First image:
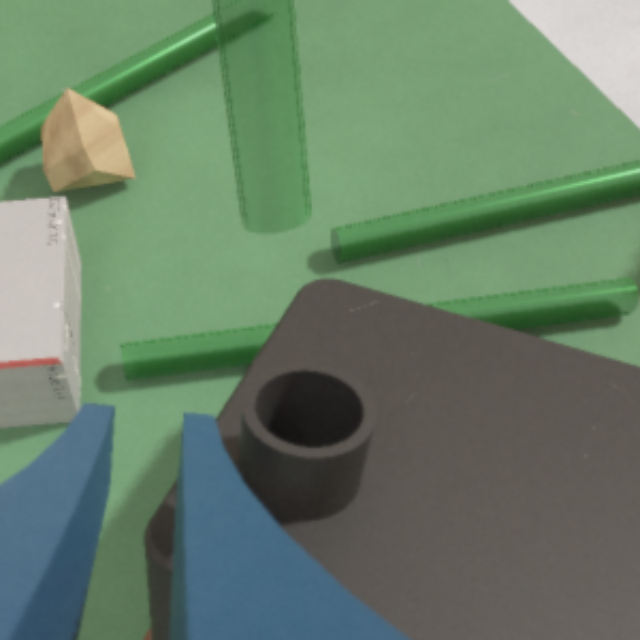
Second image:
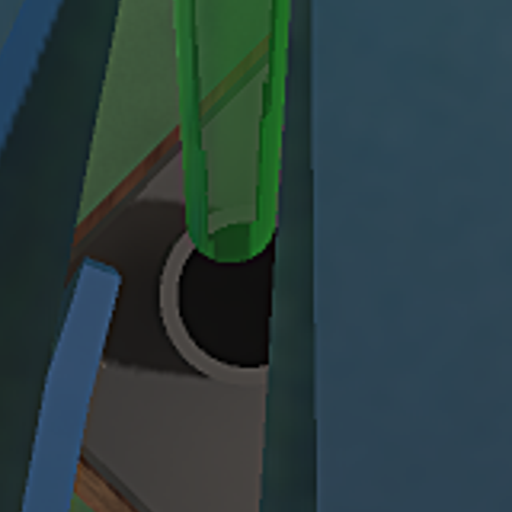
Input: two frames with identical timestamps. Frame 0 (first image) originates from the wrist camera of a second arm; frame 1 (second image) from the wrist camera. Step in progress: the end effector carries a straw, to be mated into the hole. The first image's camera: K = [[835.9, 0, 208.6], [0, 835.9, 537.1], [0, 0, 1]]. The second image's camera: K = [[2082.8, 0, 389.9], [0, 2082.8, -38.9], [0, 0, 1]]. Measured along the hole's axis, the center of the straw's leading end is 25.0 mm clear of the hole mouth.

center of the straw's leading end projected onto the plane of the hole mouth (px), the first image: [261, 382]
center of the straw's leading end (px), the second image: [230, 219]
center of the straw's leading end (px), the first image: [276, 219]
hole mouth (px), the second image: [249, 294]
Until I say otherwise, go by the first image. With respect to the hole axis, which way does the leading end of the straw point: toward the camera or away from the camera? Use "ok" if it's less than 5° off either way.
toward
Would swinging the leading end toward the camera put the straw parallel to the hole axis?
no
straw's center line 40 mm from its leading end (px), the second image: [232, 54]
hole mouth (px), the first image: [309, 407]
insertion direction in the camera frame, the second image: [-0.17, 0.16, 0.97]
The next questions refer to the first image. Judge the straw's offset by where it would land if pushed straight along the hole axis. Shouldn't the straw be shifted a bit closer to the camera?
Yes
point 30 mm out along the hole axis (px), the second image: [285, 292]
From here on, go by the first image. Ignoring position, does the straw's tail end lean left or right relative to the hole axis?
left
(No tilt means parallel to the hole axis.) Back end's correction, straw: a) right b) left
a
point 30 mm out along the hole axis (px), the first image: [341, 204]
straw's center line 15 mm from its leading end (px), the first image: [261, 74]
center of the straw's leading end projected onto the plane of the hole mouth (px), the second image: [207, 229]
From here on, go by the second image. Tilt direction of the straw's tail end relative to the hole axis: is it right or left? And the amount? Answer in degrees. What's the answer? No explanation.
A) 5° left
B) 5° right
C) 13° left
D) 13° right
A
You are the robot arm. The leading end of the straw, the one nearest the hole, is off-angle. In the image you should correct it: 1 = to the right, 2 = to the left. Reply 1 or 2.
2
